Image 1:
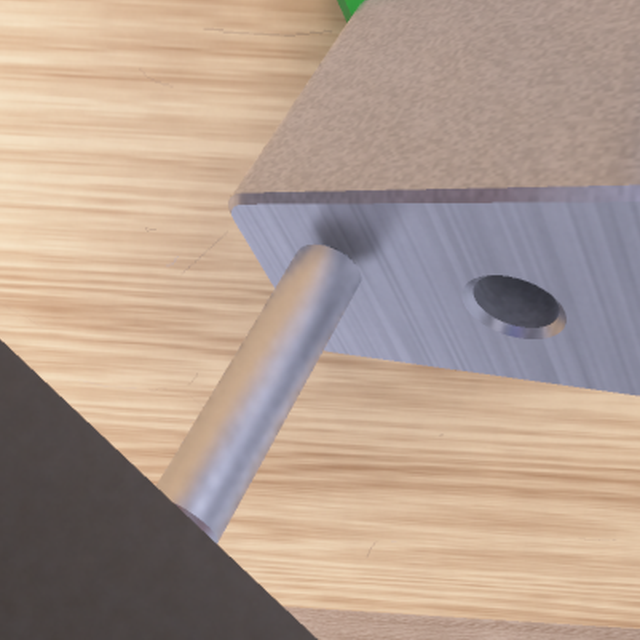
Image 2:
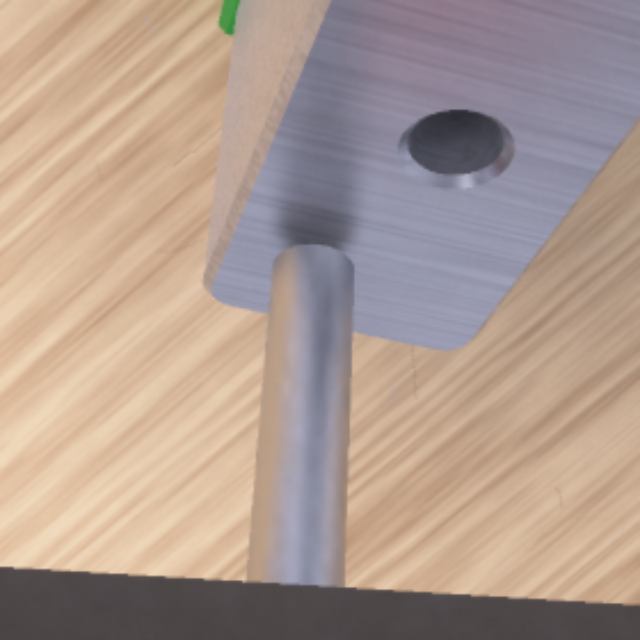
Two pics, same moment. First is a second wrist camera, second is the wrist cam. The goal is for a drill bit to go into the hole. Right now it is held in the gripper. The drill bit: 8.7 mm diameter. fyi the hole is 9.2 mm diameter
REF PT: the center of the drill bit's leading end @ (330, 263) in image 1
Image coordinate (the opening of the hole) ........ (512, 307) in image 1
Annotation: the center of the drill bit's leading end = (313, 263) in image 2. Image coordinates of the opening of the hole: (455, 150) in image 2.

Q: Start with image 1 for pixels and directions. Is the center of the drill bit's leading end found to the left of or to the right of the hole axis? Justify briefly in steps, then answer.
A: Leading end at (330, 263), hole at (512, 307)
Gap along the axis ≈ 1.9 mm
Pushed straight in, it lands at (336, 252)
Its miss has a component of 181.3 px to the left
Scale that way ≈ 8.8 px/mm
Offset = 181.3 / 8.8 = 20.6 mm
Final answer: Left
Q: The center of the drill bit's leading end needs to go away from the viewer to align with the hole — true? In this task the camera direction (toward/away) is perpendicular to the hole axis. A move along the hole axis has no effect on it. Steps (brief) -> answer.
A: Image 1: leading end at (330, 263), hole at (512, 307)
Image 2: leading end at (313, 263), hole at (455, 150)
Let g be the gap along the axis, d the offset away from image 1's camera, and s the offset to the right in image 1
s ≈ -20.6 mm
In image 1 it looks 2.5 mm out along the axis: 0.8 g + 0.59 d + 0.07 s = 2.5
In image 2 it looks -15.2 mm across the axis (right is positive): 0.54 d + 0.84 s = -15.2
Solving: g = 2.1 mm, d = 3.9 mm
Final answer: No
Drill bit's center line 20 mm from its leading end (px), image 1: (260, 384)
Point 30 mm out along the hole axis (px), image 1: (415, 526)
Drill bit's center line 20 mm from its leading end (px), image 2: (304, 430)
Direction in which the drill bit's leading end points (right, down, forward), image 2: [0.05, -0.79, 0.61]
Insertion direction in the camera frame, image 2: [0.05, -0.79, 0.61]
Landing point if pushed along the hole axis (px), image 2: (314, 249)
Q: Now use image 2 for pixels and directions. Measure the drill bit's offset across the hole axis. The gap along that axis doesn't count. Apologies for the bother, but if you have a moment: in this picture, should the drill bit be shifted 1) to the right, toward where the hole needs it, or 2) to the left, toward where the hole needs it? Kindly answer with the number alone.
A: 1
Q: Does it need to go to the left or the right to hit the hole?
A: right
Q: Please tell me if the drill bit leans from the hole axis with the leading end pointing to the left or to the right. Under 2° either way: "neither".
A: neither
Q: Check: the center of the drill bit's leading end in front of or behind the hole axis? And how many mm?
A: 15.7 mm behind
